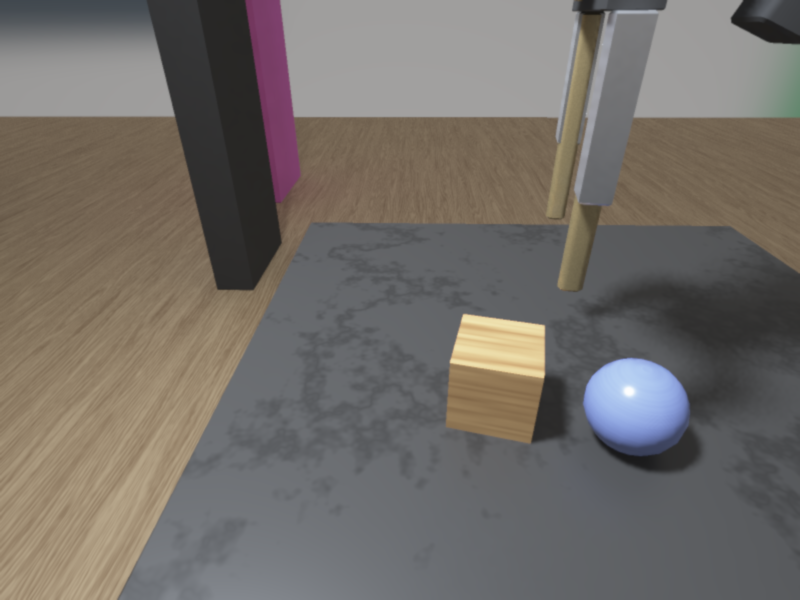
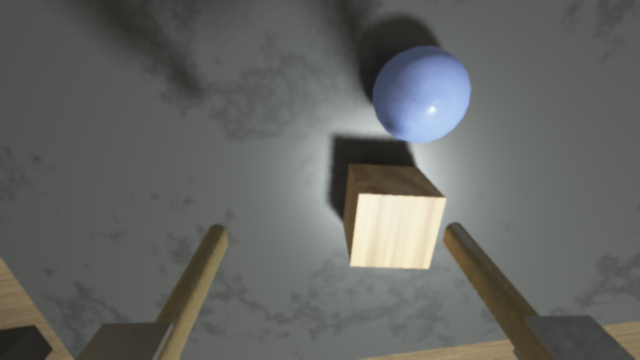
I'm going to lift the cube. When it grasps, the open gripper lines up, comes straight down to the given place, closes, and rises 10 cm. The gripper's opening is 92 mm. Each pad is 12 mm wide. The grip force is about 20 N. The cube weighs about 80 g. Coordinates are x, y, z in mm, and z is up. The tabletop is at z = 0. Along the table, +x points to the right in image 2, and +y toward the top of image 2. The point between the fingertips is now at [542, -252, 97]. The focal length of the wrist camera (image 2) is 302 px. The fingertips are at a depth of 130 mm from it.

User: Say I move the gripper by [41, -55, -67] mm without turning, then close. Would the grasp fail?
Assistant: No.

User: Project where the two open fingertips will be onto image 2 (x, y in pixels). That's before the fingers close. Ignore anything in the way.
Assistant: [320, 246] and [449, 245]

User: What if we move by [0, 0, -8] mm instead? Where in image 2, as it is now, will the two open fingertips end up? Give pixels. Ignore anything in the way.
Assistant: [233, 224] and [436, 223]

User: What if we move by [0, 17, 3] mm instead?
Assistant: [221, 202] and [451, 200]

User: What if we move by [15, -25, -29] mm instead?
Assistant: [275, 243] and [441, 241]
